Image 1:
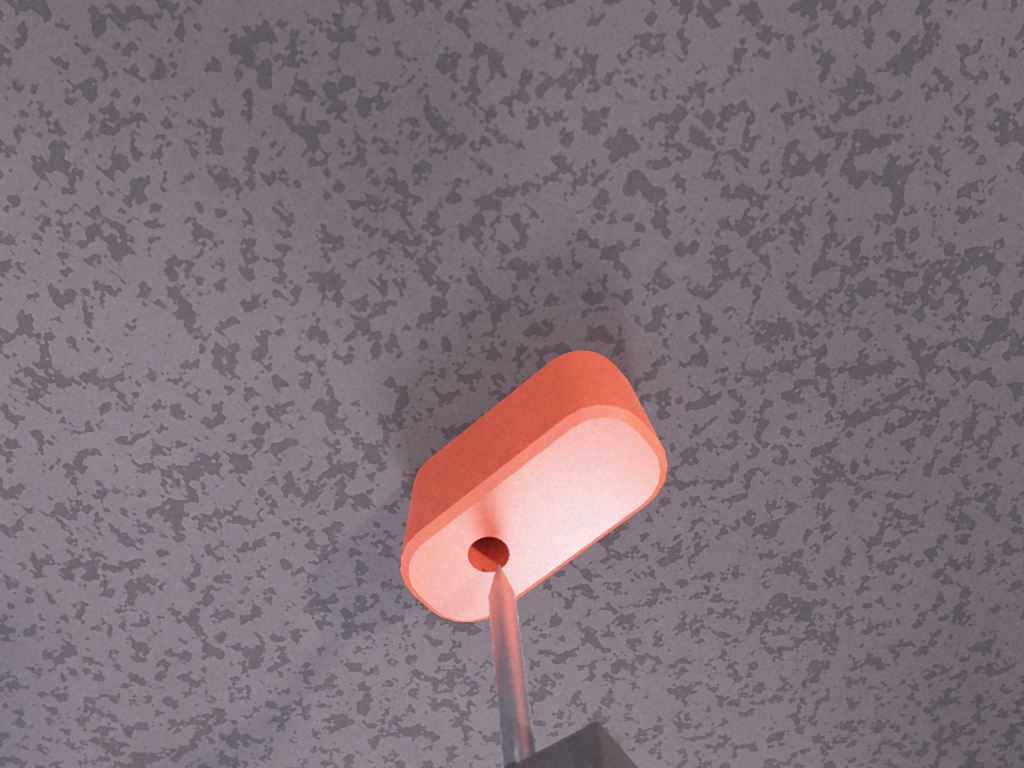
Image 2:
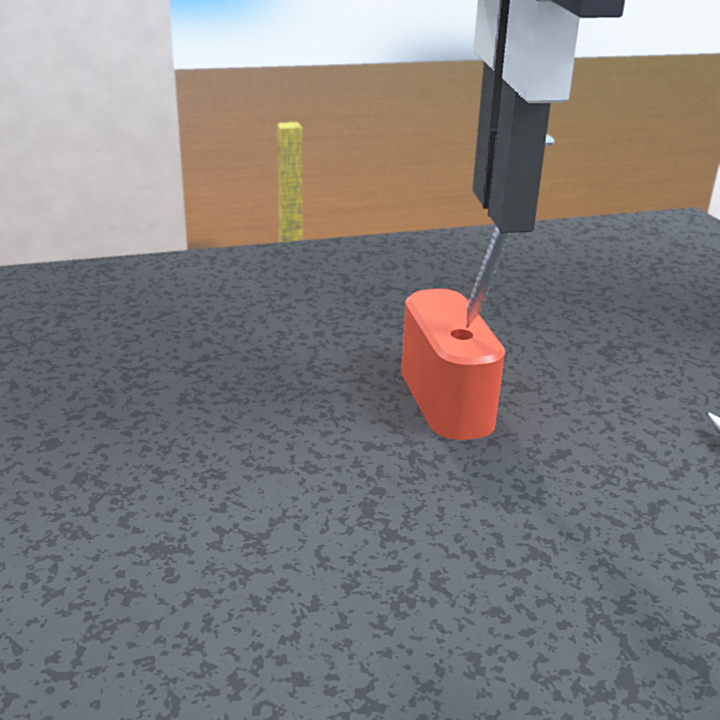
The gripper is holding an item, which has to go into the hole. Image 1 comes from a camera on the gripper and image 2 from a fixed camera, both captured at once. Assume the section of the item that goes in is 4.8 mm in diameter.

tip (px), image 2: [467, 327]
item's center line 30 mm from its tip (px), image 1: [515, 717]
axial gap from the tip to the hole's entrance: 2 mm
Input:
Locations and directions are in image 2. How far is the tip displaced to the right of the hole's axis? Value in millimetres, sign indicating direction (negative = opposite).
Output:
1
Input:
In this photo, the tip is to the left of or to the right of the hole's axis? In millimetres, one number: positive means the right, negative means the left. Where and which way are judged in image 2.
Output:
1
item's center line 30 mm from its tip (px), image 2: [495, 248]
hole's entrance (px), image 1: [488, 554]
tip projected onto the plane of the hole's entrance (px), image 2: [466, 333]
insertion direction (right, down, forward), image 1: [-0.04, -0.36, 0.93]
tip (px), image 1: [498, 566]
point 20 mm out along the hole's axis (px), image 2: [467, 280]
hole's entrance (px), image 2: [461, 334]
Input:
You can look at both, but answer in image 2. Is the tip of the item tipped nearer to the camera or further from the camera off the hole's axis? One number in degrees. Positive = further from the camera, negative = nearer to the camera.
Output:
1
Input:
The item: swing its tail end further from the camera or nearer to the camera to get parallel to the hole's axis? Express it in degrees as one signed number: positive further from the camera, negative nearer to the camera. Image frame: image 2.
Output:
1
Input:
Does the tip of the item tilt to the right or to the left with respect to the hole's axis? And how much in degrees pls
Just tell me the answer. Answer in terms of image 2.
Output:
left, 12°
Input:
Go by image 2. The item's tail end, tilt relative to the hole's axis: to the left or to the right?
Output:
right
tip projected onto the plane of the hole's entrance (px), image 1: [498, 559]
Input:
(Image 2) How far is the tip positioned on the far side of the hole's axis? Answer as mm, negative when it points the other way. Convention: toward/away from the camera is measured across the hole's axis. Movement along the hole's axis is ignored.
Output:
1
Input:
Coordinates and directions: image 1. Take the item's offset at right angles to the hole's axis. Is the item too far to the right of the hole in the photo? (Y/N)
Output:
Y
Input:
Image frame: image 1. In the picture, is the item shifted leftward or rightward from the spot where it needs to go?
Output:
It's shifted rightward.
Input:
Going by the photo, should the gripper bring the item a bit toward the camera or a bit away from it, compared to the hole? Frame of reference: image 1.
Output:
A bit toward the camera, 1 mm.
